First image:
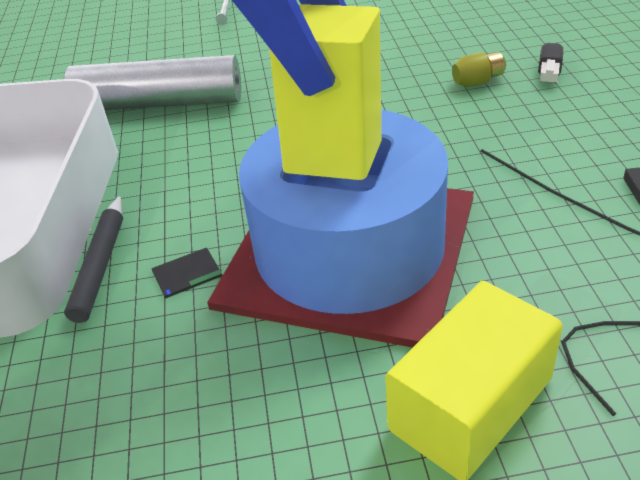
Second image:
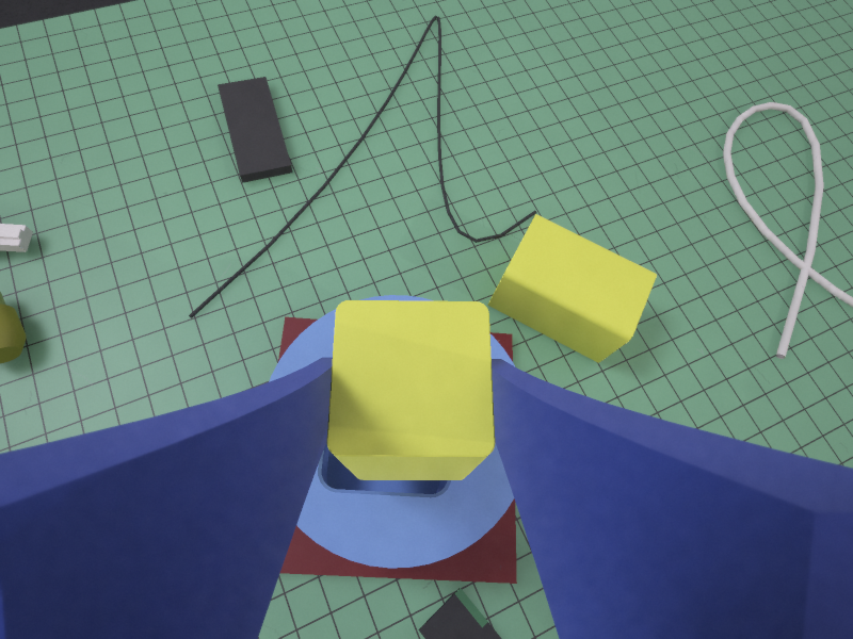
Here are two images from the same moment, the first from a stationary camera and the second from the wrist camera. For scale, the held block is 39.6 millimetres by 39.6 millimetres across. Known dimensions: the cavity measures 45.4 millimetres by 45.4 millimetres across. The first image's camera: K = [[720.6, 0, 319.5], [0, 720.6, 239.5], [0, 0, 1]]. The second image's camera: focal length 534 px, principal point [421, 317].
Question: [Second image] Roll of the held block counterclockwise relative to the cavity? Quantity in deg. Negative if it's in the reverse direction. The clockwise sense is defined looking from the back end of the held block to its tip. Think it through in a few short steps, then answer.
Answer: Across its tip, its midline runs from [356, 422] to [466, 423]
Matched to the cavity, that would run from [356, 420] to [466, 425]
So it's rolled about 2° counterclockwise
=> 2
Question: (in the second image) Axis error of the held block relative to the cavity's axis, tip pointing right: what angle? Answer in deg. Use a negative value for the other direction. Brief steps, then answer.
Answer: Tip at [411, 422]
50 mm back along its center line: [411, 388]
If it were straight, that would be at [425, 388]
The difference has a component of 13.3 px left
At about 3.68 px/mm, that's 13.3 / 3.68 = 3.6 mm
Its back end leans asin(3.6 / 50) = 4° that way, so its tip points right
=> 4
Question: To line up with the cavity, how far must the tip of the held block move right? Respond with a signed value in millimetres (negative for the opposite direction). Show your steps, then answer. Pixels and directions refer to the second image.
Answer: Tip at [411, 422], cavity at [388, 427]
Gap along the axis ≈ 7.5 mm
Pushed straight in, it lands at [409, 426]
Its miss has a component of 21.4 px right
Scale that way ≈ 2.7 px/mm
Offset = 21.4 / 2.7 = 7.9 mm
=> -7.9
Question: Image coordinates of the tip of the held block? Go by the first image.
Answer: [333, 154]
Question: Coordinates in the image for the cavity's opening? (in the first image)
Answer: [338, 157]
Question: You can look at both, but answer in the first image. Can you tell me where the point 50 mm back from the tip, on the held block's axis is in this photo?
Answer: [327, 54]
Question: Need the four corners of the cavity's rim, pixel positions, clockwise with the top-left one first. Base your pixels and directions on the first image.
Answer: [308, 127], [394, 136], [371, 191], [278, 179]
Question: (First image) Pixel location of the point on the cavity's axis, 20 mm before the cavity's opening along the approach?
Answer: [335, 122]
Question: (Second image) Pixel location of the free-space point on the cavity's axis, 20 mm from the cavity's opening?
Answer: [390, 416]
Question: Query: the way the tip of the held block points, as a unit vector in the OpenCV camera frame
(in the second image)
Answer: [-0.02, 0.37, 0.93]
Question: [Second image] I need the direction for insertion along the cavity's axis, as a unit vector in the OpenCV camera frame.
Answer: [-0.09, 0.37, 0.93]
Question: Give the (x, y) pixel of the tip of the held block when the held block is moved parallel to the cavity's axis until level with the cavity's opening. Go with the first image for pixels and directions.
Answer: [334, 167]
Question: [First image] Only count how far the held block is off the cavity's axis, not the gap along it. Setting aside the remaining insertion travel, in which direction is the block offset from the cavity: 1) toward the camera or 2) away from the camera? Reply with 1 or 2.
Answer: 1
